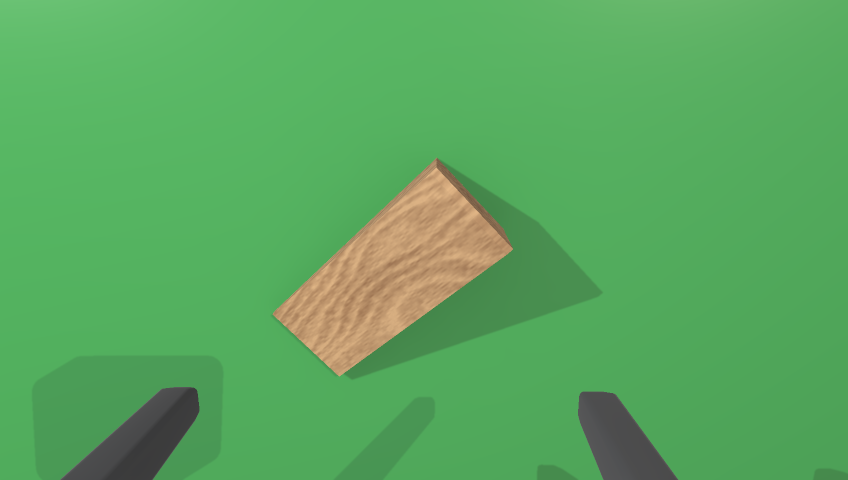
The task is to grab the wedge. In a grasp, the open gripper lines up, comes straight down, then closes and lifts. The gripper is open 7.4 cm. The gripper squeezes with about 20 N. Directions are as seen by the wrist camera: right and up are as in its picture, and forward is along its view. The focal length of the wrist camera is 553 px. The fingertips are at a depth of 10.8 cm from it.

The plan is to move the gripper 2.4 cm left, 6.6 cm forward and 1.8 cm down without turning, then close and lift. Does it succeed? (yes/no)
no

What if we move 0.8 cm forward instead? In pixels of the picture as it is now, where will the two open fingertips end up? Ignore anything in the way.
[214, 389] and [567, 393]
